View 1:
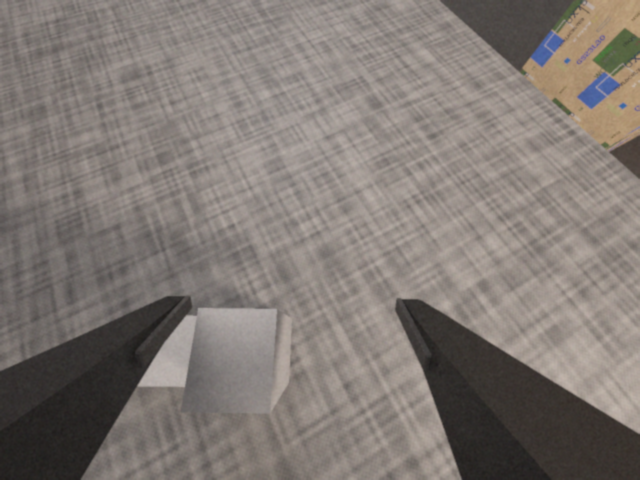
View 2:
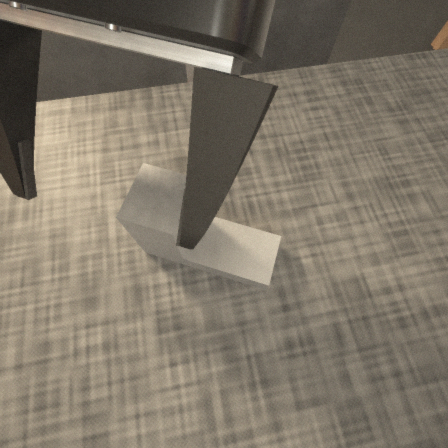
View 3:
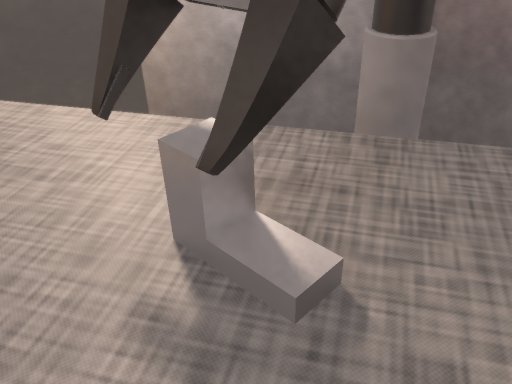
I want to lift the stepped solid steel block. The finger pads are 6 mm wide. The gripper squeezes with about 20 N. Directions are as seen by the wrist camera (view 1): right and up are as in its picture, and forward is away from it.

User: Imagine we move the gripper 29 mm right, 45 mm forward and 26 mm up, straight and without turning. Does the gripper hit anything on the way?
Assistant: Yes

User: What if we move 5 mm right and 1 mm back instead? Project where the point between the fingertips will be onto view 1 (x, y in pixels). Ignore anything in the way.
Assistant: [304, 303]

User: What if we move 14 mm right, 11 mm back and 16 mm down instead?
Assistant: [327, 353]

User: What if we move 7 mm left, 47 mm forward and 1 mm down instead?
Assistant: [290, 285]

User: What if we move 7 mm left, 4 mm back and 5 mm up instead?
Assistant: [276, 291]
